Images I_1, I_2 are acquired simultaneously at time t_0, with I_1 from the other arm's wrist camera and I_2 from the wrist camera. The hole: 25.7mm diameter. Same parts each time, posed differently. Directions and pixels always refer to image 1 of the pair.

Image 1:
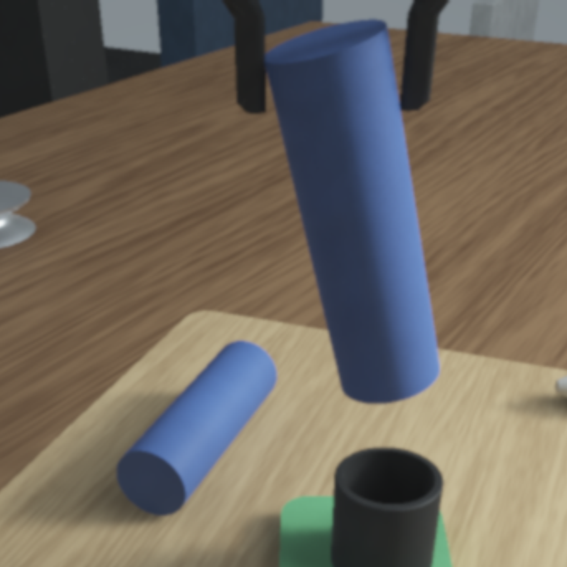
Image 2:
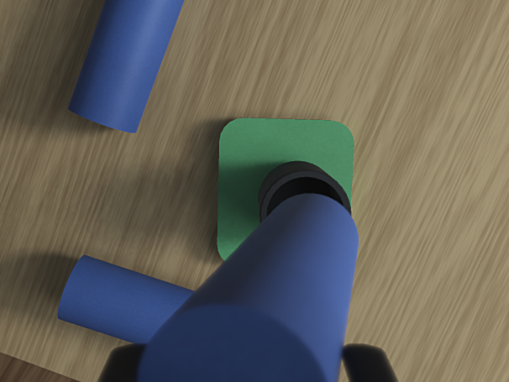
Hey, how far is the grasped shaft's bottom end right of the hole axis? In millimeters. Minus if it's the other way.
-2
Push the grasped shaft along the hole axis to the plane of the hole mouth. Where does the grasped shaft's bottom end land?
[381, 476]
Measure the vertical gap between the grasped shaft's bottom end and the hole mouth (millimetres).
32 mm

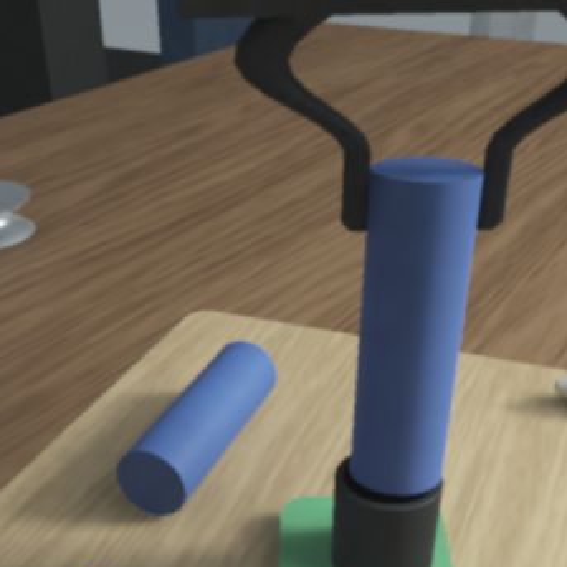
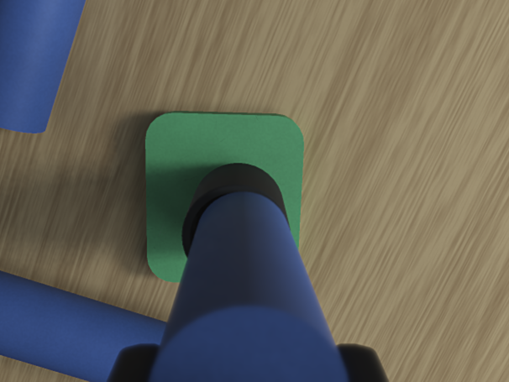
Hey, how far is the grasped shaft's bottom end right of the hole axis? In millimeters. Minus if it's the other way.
2
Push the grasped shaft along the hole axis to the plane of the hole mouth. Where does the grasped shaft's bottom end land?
[395, 475]
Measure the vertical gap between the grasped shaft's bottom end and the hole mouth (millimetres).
2 mm

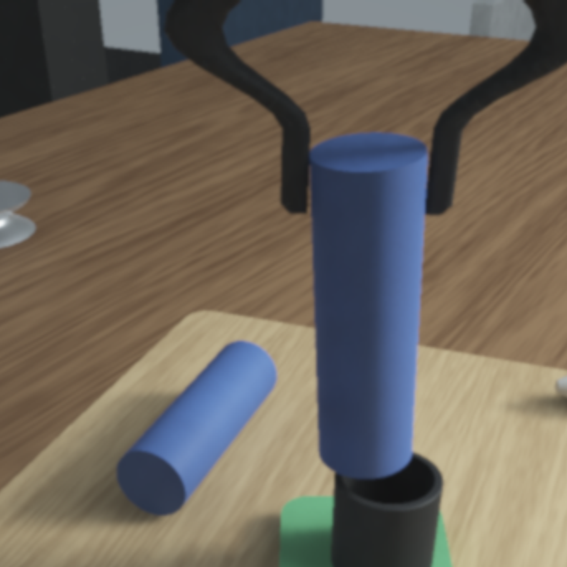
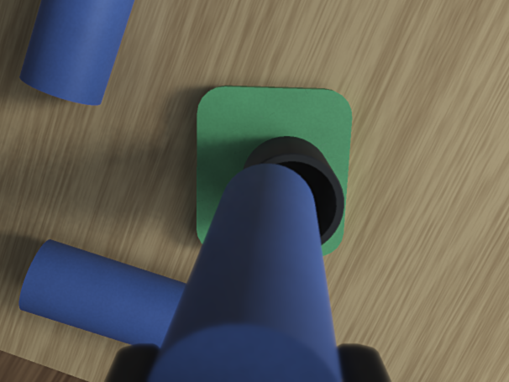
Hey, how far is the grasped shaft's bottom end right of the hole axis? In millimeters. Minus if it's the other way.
-7
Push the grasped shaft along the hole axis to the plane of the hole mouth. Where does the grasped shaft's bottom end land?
[363, 473]
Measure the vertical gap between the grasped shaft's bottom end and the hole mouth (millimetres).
8 mm
